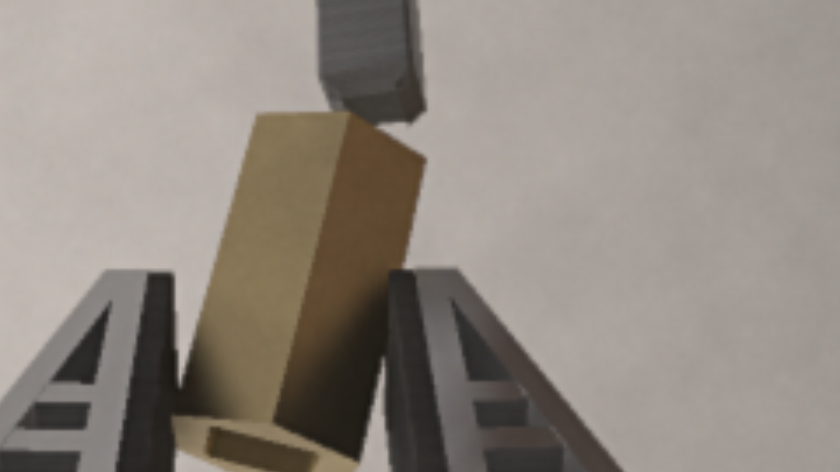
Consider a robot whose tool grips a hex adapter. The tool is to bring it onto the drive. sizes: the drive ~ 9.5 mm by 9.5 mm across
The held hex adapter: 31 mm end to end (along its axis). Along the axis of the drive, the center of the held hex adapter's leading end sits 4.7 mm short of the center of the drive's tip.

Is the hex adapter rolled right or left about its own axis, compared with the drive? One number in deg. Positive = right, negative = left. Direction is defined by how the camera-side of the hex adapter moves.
21
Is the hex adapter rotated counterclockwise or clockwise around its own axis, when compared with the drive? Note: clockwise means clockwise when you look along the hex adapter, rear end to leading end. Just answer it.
clockwise
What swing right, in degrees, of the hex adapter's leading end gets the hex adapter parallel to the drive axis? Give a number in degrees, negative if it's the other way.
-14
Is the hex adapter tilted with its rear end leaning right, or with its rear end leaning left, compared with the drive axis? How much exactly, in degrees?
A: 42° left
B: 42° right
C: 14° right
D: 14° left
D
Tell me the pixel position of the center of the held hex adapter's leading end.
(335, 156)
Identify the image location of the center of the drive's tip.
(374, 110)
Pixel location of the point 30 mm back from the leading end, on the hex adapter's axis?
(263, 444)
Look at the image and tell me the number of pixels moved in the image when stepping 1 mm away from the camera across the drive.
5.7
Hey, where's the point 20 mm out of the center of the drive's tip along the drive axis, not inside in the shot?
(382, 290)
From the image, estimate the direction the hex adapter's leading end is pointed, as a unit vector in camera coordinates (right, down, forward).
[0.23, -0.84, 0.50]
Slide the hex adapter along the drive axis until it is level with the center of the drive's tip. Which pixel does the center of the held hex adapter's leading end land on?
(334, 117)
